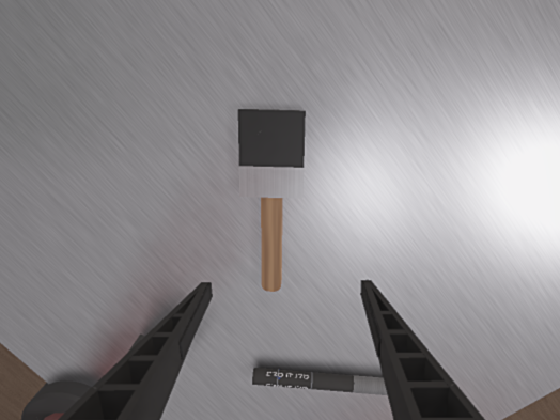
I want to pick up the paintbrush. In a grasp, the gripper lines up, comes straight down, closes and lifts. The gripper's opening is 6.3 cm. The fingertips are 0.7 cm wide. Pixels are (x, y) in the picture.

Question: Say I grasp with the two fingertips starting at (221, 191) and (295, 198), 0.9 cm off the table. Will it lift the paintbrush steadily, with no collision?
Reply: No
